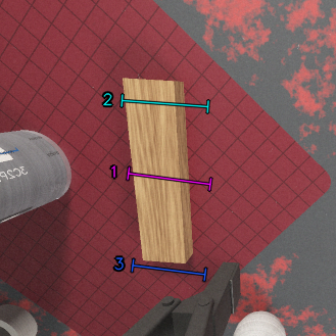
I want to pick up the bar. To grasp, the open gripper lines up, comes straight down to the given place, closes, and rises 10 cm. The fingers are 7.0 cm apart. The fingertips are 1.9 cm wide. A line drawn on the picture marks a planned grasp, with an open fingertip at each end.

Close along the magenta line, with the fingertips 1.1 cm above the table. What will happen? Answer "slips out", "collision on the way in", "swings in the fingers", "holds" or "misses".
holds
